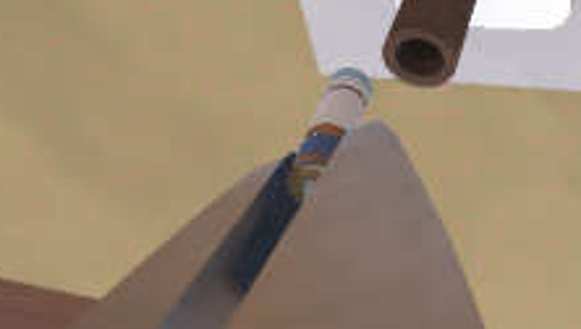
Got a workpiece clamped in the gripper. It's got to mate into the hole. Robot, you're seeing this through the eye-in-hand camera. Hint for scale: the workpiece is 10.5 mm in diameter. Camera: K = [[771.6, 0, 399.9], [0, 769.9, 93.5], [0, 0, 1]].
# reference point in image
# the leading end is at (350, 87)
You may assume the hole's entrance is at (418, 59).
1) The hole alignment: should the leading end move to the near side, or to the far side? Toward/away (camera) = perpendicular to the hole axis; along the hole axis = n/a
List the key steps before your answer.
Leading end at (350, 87), hole at (418, 59)
Gap along the axis ≈ 5.1 mm
Pushed straight in, it lands at (356, 73)
Its miss has a component of 36.3 px to the far side
Scale that way ≈ 3.05 px/mm
Offset = 36.3 / 3.05 = 11.9 mm
Final answer: Near side
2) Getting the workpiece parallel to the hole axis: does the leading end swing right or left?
Right
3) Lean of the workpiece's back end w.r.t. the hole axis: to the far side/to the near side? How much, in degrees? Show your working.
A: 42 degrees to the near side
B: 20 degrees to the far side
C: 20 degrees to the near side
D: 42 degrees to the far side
Leading end at (350, 87)
30 mm back along its center line: (327, 149)
If it were straight, that would be at (308, 182)
The difference has a component of 30.7 px to the near side
At about 2.97 px/mm, that's 30.7 / 2.97 = 10.3 mm
Its back end leans asin(10.3 / 30) = 20° that way, so its leading end points to the far side
Final answer: C
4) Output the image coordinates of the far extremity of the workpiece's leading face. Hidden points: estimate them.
(344, 105)
